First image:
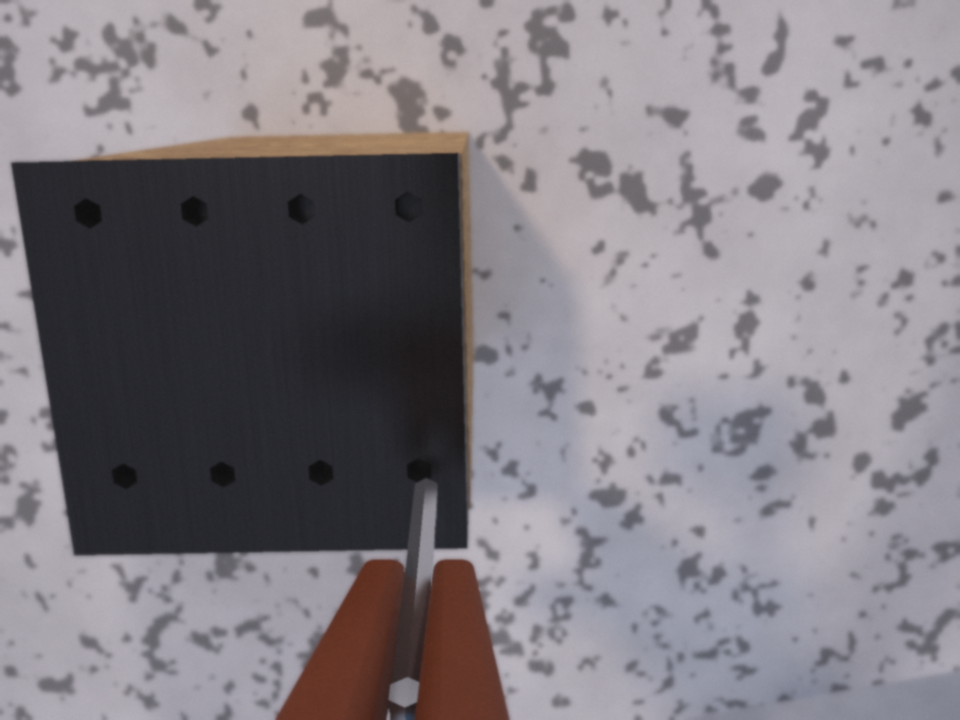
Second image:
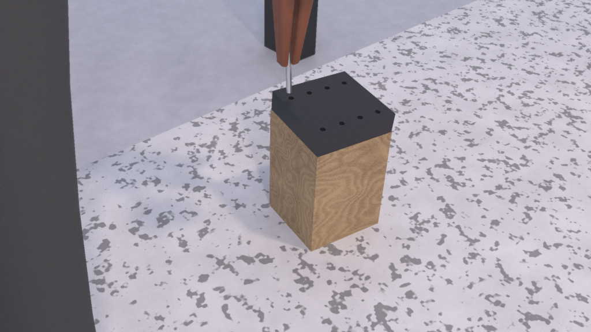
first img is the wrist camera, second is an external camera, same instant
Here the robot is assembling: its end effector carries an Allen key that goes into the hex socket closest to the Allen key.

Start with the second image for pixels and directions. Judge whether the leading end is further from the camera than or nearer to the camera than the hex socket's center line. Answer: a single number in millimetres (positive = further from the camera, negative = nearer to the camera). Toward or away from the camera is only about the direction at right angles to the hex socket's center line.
0

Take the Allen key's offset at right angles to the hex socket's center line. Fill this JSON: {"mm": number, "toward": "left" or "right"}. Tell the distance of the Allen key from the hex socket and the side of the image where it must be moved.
{"mm": 2, "toward": "right"}

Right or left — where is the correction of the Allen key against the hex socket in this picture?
Right

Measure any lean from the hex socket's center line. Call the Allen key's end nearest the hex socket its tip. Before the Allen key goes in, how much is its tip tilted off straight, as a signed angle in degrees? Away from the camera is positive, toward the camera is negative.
-7°

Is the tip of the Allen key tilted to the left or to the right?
The tip is tilted to the right.

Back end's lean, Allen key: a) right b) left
b

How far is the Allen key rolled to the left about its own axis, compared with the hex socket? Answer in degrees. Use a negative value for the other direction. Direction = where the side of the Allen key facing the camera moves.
1

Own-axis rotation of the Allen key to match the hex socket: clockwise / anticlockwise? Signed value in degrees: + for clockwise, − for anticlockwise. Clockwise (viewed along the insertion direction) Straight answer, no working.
-1
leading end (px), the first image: (426, 488)
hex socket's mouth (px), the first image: (419, 470)
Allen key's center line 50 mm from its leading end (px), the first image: (407, 697)
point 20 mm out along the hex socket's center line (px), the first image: (410, 515)
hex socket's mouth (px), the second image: (291, 98)
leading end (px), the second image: (289, 92)
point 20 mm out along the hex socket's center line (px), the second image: (292, 78)
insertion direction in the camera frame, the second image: [-0.08, 0.76, 0.65]
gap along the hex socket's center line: 6 mm
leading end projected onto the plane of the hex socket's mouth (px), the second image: (288, 97)
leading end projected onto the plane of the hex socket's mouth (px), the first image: (428, 476)

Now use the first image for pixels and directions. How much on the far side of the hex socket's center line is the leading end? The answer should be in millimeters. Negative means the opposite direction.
1
